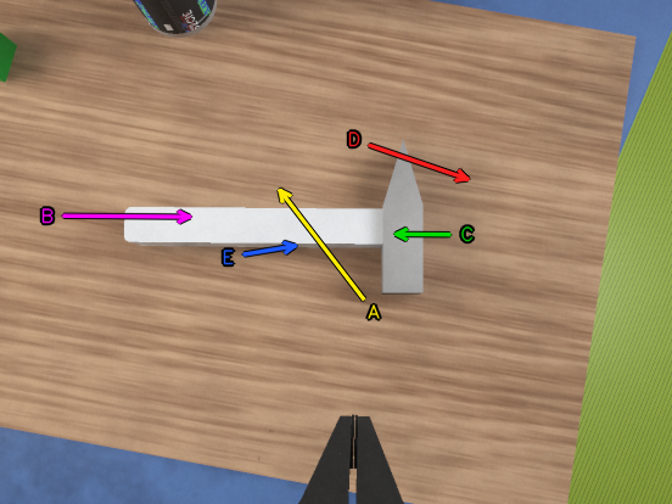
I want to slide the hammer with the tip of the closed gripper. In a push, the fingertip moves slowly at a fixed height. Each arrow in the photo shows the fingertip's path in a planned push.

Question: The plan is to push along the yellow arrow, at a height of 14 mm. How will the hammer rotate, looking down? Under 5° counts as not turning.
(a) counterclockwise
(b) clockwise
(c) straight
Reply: b
